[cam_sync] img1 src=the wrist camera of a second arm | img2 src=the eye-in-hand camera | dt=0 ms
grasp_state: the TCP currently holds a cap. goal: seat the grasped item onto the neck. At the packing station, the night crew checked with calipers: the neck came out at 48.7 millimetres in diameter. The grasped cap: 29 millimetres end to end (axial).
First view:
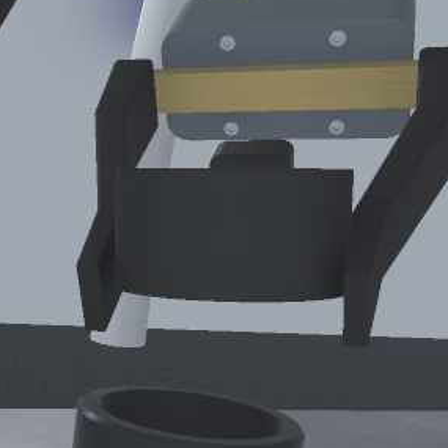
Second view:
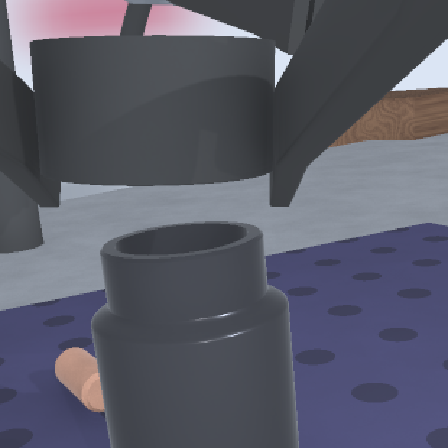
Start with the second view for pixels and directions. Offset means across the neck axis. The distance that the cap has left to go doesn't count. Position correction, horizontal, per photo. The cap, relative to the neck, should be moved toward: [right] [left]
Right
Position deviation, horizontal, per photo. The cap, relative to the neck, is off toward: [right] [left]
Left
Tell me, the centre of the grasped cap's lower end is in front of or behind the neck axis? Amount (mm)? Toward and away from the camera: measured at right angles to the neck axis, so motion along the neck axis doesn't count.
in front, 32.4 mm
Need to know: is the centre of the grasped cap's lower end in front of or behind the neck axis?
in front
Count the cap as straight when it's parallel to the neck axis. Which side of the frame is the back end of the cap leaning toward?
Right
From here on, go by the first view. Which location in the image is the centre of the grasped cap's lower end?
x=228, y=289
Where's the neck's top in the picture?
x=189, y=412
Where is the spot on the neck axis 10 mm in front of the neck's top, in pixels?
x=195, y=367
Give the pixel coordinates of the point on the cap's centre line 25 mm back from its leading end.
x=231, y=185
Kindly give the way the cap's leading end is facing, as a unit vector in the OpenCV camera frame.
[0.00, 0.99, 0.12]
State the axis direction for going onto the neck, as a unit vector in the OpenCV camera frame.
[-0.09, 0.98, 0.15]
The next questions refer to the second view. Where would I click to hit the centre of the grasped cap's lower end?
x=158, y=170
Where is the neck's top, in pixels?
x=181, y=238
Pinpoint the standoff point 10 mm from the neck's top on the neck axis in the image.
x=177, y=204
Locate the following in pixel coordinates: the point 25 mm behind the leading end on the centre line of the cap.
x=154, y=60
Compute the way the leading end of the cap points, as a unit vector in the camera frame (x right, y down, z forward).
[0.01, 0.95, 0.30]
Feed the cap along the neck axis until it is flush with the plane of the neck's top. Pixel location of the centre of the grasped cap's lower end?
x=170, y=266
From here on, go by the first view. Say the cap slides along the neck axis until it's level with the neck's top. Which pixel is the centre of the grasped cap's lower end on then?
x=216, y=385
